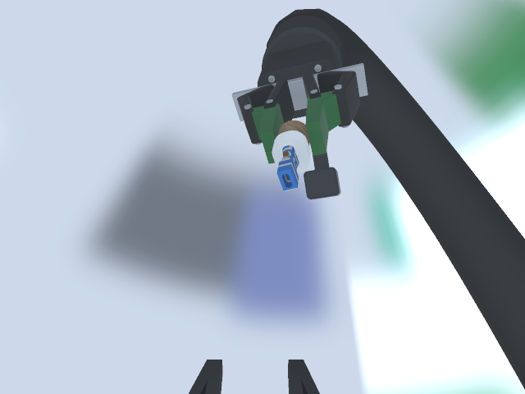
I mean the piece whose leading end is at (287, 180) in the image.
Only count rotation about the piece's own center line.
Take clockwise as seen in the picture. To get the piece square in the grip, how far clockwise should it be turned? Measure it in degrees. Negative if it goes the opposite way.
5
